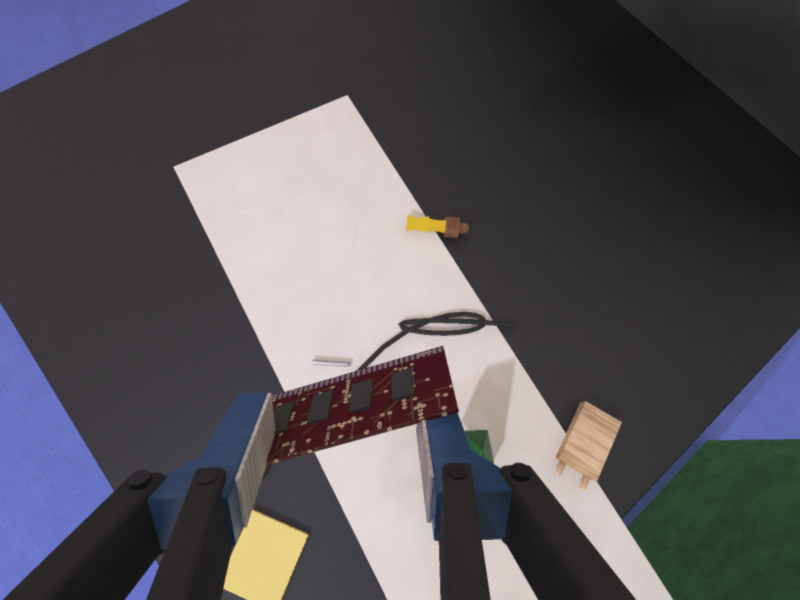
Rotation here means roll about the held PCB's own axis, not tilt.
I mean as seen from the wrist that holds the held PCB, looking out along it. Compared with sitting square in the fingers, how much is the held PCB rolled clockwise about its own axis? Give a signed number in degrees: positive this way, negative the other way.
-19

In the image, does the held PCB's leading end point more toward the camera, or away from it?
away
